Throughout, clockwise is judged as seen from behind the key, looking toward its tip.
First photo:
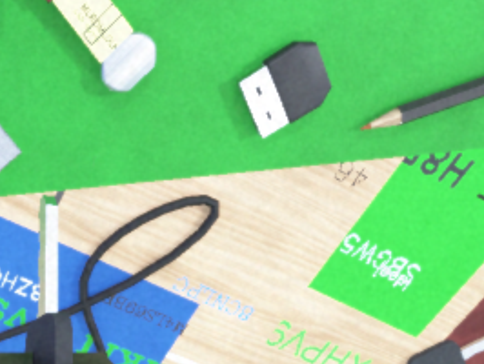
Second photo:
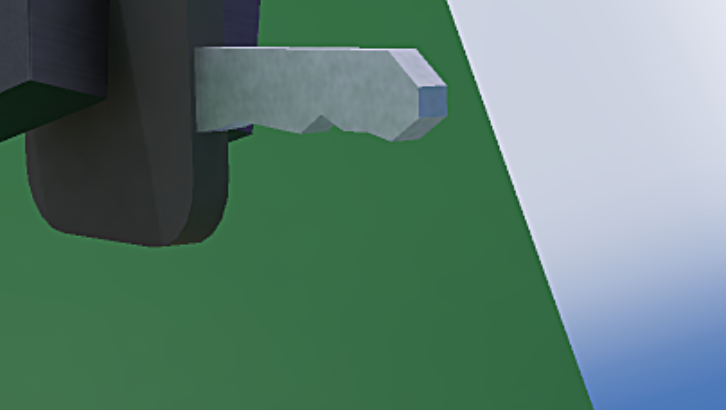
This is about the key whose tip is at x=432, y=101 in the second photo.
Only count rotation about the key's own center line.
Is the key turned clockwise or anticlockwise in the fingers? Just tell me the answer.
Clockwise
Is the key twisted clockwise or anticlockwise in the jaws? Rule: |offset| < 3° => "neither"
Clockwise
